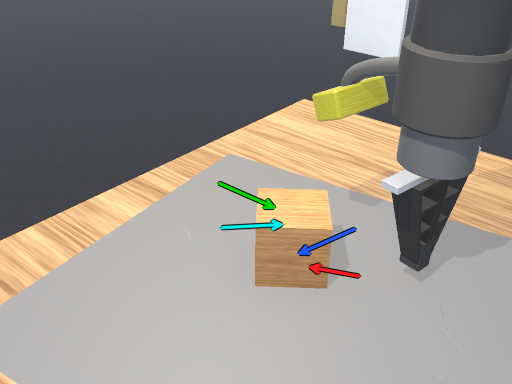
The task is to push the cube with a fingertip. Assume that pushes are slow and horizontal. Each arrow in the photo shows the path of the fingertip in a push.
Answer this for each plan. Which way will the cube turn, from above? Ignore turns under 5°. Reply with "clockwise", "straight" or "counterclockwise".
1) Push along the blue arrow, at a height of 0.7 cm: counterclockwise
